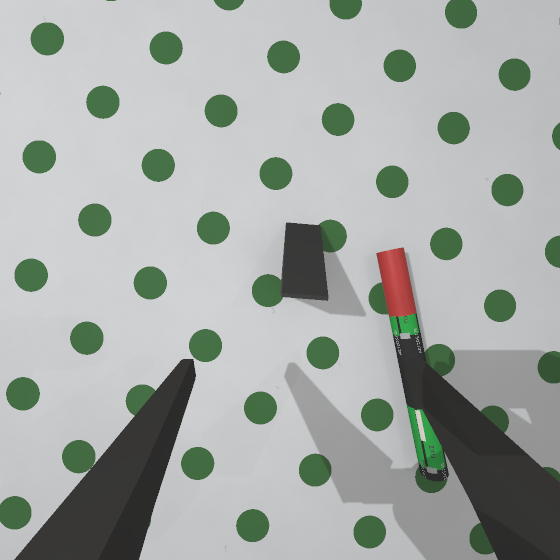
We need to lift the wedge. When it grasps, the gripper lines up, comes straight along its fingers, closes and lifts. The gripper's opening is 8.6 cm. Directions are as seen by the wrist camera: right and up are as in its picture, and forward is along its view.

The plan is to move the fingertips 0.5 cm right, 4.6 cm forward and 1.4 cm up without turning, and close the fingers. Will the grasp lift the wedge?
No

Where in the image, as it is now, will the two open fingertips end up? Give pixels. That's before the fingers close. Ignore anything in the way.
(227, 316) and (377, 315)

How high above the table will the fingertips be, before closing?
2.0 cm
